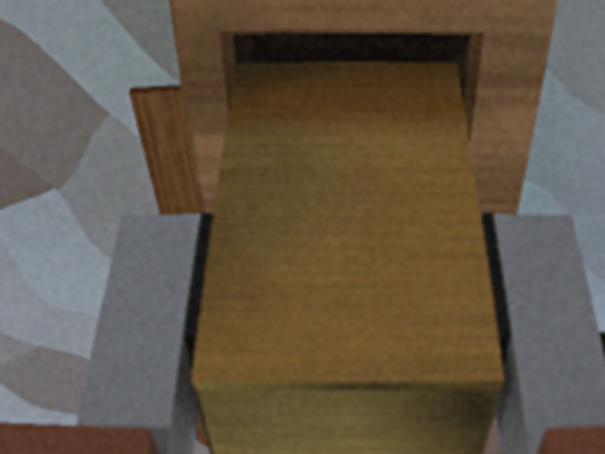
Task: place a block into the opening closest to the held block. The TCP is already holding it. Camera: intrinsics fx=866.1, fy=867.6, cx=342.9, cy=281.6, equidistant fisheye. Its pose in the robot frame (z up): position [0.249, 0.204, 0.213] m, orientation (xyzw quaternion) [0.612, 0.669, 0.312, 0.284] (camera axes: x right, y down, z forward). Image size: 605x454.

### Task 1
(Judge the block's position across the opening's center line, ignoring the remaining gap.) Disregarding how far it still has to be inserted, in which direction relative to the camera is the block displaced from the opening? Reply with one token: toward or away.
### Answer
away
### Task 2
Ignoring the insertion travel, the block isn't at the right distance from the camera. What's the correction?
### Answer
Bring it closer to the camera.
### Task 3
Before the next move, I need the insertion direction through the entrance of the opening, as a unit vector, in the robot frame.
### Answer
[0.00, 0.00, -1.00]
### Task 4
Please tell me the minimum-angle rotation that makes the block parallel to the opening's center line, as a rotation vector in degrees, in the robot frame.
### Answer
[0, 0, 0]
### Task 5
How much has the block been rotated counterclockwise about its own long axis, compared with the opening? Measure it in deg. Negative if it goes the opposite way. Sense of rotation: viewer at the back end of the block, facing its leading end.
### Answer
0.0
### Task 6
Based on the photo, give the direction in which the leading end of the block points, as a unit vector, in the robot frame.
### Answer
[0.00, 0.00, -1.00]
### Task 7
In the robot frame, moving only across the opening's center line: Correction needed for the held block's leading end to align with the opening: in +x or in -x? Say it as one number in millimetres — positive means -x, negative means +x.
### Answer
+2.1
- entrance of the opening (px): [351, 89]
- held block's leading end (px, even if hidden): [346, 101]
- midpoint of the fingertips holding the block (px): [347, 248]
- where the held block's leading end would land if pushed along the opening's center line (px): [346, 98]
